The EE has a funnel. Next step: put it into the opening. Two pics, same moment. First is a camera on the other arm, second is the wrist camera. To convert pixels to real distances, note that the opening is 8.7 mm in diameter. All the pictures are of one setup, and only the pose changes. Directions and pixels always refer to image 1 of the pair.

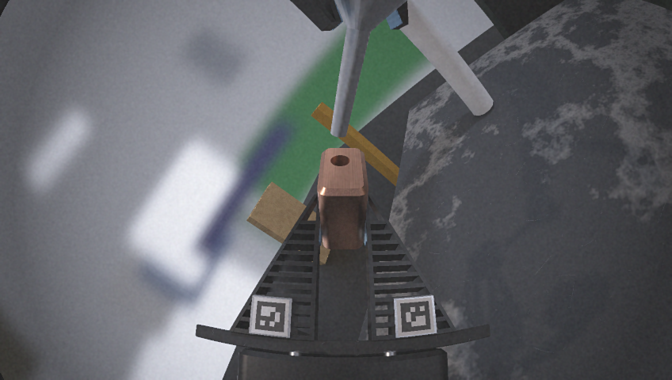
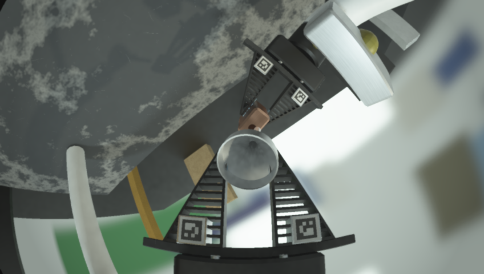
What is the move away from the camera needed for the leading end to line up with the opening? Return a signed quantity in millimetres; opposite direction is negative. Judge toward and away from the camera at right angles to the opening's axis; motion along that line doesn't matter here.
+6
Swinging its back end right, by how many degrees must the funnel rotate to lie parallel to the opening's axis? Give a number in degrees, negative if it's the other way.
-10
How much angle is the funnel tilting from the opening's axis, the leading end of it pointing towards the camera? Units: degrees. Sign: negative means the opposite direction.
+1
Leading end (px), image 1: (338, 133)
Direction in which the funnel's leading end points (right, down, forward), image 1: [-0.17, 0.73, 0.66]

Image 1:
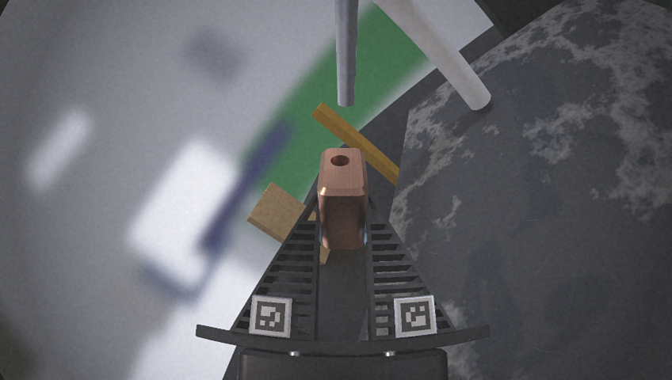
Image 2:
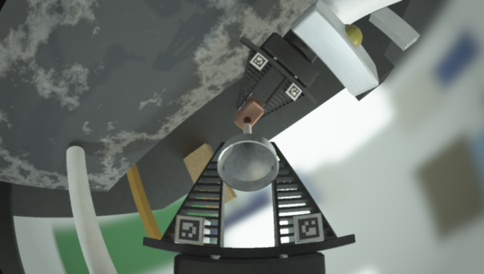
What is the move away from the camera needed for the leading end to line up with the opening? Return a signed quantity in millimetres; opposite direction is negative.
+3
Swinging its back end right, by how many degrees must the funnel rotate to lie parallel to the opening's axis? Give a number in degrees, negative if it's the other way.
0
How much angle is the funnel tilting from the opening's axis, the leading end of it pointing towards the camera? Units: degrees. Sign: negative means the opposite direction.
0
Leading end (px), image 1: (346, 103)
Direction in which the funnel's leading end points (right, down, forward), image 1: [0.00, 0.73, 0.68]

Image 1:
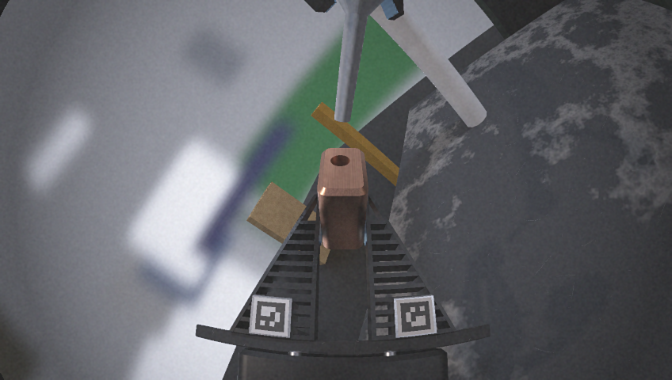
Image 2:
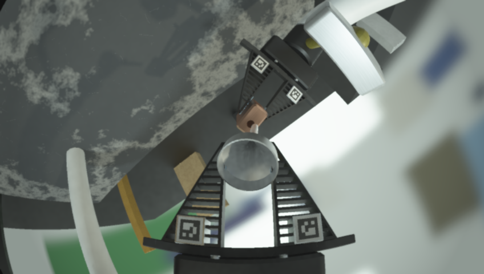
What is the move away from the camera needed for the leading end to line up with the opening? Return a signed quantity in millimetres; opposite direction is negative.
+4
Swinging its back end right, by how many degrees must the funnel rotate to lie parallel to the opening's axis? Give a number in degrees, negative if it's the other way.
-7
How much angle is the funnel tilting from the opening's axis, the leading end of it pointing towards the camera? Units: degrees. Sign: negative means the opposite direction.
+7
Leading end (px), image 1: (342, 119)
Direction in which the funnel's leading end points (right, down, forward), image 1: [-0.12, 0.81, 0.58]

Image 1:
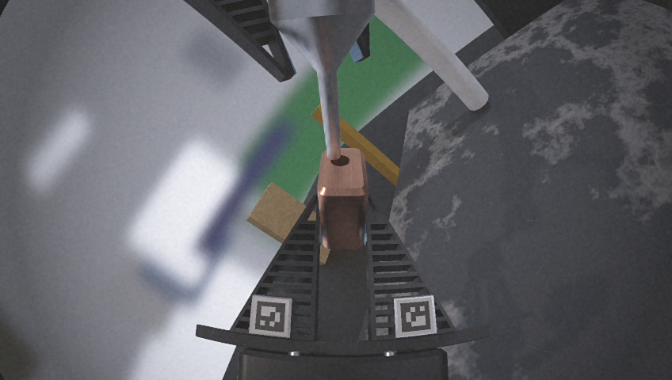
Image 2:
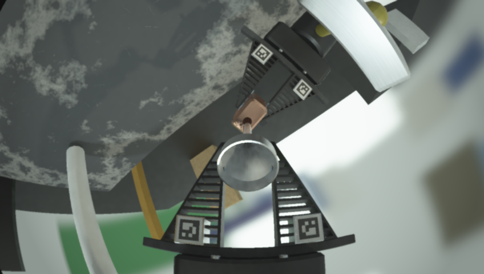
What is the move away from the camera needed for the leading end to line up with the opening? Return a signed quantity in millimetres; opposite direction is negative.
-3
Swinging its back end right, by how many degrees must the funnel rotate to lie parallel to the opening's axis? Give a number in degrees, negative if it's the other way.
+3
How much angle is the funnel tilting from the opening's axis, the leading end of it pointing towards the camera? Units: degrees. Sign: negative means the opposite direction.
-1
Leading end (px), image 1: (334, 155)
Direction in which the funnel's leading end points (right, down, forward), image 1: [0.05, 0.72, 0.70]

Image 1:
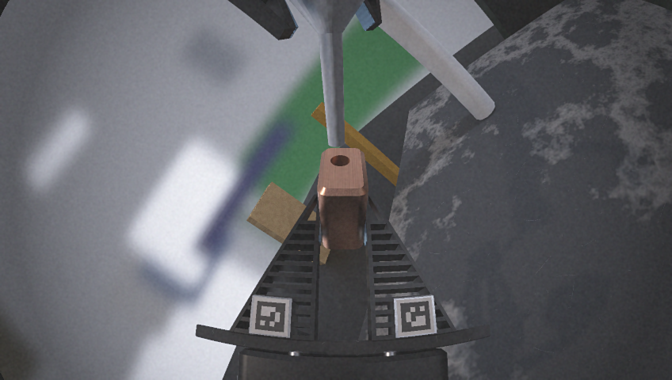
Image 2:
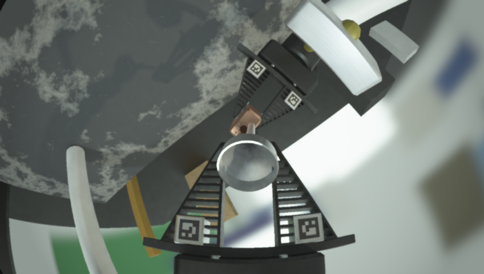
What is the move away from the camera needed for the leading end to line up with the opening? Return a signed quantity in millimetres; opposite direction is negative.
+11
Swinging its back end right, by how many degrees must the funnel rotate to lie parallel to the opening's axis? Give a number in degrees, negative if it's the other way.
+2
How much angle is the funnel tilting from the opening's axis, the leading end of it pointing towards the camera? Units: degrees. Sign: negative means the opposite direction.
+6
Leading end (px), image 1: (336, 143)
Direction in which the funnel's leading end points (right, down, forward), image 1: [0.04, 0.80, 0.59]
